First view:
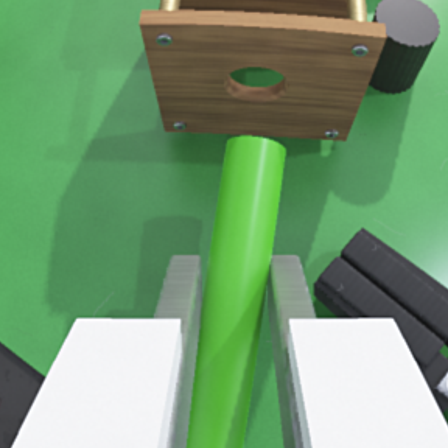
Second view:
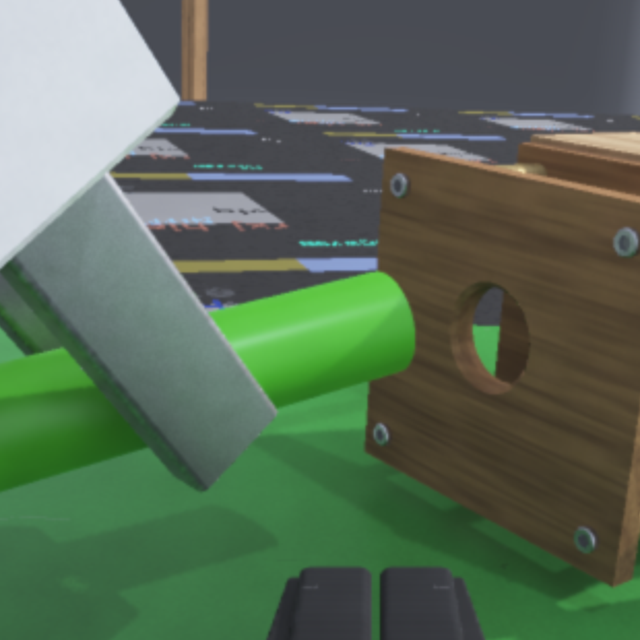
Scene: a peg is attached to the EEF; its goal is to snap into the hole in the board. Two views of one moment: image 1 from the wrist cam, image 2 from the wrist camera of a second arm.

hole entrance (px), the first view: [256, 85]
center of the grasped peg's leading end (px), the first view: [256, 147]
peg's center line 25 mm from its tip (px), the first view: [241, 245]
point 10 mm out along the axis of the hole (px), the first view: [254, 116]
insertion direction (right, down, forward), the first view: [0.05, -0.97, 0.24]
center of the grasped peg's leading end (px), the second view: [385, 322]
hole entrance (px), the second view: [488, 338]
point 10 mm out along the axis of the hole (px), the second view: [440, 346]
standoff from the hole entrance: 21.9 mm
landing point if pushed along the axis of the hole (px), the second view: [494, 304]
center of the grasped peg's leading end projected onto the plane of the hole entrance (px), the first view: [259, 74]

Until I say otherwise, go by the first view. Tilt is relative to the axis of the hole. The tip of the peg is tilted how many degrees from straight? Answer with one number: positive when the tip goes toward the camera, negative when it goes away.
+8°

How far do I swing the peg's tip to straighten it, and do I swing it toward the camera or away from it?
8°, away from the camera

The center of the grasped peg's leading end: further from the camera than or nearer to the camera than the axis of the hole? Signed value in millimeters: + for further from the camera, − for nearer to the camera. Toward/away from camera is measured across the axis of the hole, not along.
-5.5

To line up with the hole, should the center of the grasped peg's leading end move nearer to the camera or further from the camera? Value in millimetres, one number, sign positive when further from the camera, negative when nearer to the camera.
+5.5

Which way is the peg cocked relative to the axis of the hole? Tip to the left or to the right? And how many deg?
5 degrees right

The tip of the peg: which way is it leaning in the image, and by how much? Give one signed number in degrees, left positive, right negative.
-5°

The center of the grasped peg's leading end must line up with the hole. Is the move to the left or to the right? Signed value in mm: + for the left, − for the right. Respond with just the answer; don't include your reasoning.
+0.7

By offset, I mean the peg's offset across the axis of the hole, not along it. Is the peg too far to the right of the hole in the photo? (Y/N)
Y
